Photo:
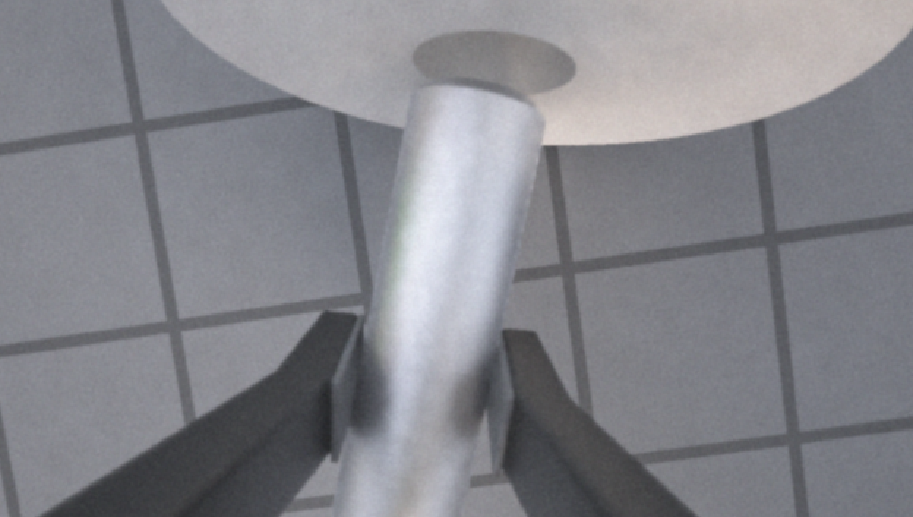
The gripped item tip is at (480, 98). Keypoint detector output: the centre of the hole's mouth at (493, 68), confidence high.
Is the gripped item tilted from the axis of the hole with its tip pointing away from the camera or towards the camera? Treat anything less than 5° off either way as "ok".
ok
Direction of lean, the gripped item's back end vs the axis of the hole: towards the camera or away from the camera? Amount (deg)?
1° away
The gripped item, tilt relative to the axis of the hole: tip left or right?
right
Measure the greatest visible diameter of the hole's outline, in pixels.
164
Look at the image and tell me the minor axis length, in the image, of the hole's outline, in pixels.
64
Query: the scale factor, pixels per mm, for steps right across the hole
6.5
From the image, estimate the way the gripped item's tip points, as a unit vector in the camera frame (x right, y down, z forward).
[0.20, -0.98, -0.09]
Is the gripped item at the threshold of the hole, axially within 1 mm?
no
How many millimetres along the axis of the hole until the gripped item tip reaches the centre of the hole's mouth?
4.8 mm
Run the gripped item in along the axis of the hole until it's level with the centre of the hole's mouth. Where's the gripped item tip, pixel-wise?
(483, 67)
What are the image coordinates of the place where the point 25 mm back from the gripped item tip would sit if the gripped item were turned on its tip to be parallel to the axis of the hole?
(464, 259)
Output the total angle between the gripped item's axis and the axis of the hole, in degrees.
6
